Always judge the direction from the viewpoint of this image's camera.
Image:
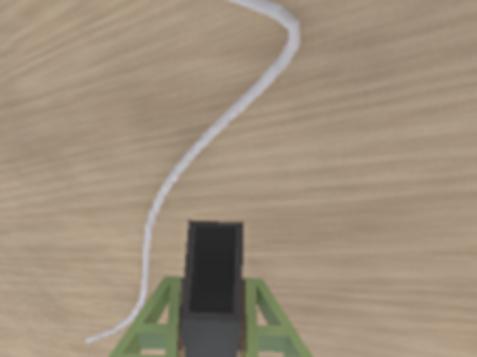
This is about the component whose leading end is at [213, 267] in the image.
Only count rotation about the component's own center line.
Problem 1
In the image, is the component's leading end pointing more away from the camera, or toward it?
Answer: Toward
